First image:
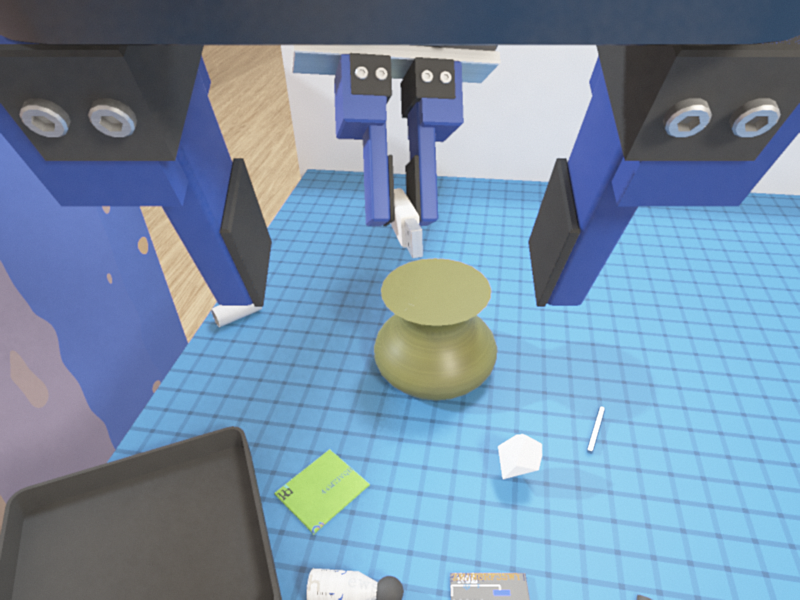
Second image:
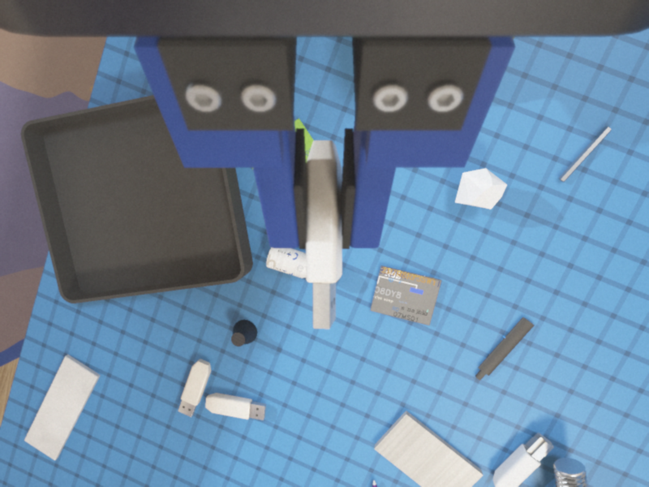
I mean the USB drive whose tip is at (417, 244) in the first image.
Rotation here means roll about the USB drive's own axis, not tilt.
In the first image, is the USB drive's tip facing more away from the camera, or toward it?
toward
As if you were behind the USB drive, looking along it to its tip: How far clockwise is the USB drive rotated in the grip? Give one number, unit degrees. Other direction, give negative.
8
